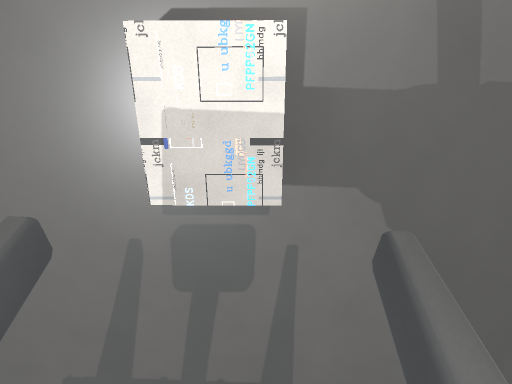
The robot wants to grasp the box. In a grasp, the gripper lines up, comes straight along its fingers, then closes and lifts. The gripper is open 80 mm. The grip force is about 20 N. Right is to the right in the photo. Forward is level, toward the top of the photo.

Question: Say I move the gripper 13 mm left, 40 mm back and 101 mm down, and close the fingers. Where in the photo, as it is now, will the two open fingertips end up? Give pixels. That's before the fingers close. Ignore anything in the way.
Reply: [144, 202] and [286, 207]

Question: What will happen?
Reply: The fingers miss it, and close on air.

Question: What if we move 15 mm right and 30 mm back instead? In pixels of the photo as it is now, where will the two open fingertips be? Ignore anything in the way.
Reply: [128, 330] and [415, 341]

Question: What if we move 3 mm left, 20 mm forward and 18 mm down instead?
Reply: [53, 134] and [354, 146]

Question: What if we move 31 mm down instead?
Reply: [101, 184] and [346, 194]

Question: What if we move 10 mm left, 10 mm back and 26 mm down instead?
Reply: [70, 219] and [317, 229]

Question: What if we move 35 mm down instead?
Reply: [105, 181] and [344, 190]
